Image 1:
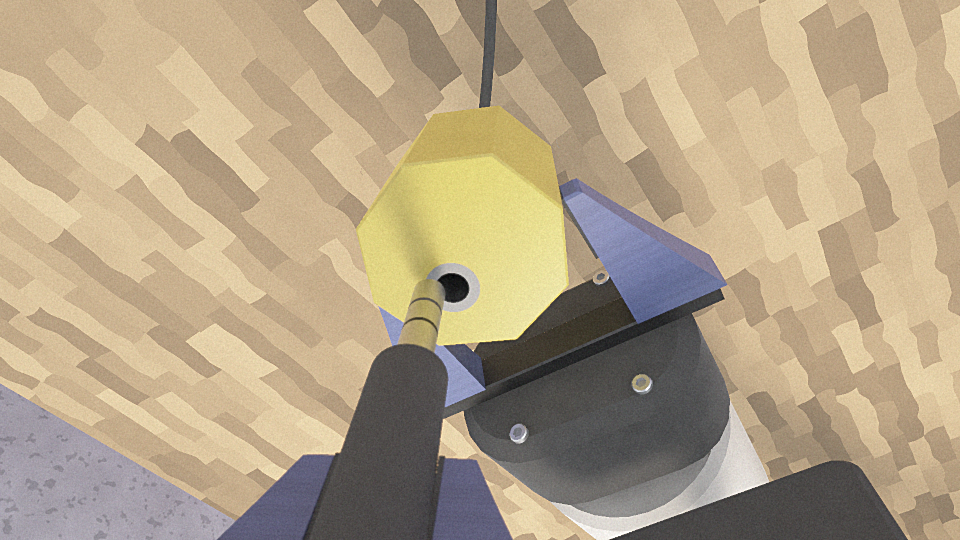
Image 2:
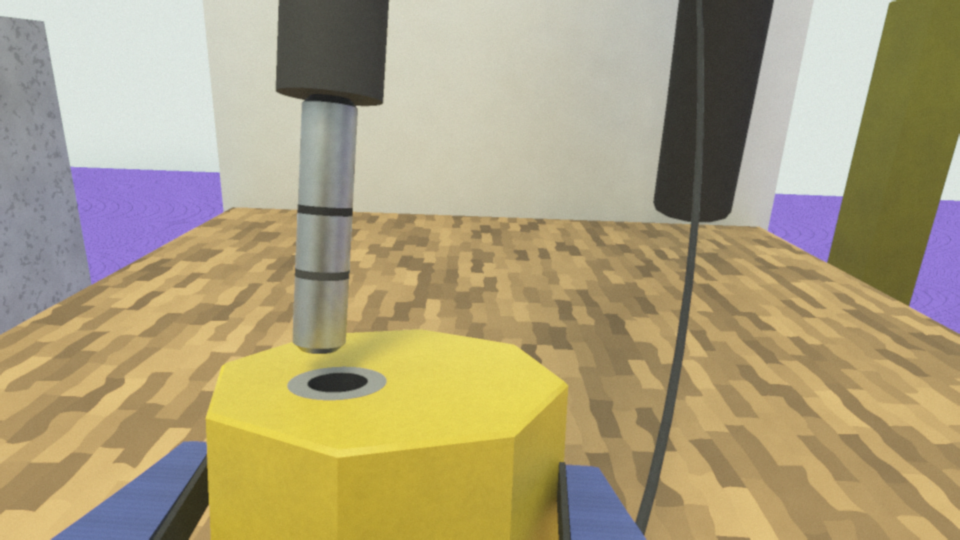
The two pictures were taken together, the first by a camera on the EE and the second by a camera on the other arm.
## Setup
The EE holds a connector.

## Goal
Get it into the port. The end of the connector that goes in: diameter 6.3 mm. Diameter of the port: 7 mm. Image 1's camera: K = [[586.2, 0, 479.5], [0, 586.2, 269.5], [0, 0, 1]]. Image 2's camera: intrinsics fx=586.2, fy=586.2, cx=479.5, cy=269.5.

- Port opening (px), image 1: (452,287)
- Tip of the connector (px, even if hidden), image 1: (429,291)
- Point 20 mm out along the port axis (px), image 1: (440,342)
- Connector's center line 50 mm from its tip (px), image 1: (386,471)
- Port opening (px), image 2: (337,382)
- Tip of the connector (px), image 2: (319,349)
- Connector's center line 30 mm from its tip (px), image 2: (330,97)
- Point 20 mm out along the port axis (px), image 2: (337,212)
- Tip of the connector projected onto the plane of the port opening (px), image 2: (319,373)
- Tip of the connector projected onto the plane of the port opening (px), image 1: (432,283)
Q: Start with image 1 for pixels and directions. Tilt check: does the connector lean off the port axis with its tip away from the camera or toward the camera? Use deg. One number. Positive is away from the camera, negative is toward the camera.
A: 3
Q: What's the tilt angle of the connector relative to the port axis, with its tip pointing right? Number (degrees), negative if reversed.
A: -1
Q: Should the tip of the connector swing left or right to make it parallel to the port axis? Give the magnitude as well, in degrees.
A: Right, 1°
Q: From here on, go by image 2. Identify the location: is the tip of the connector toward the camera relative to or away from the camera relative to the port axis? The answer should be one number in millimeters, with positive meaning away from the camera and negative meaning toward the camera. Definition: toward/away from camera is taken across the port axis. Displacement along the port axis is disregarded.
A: 3.7
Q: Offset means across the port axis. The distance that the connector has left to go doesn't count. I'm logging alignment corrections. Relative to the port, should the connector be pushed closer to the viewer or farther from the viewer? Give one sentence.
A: It should be pushed closer to the viewer.
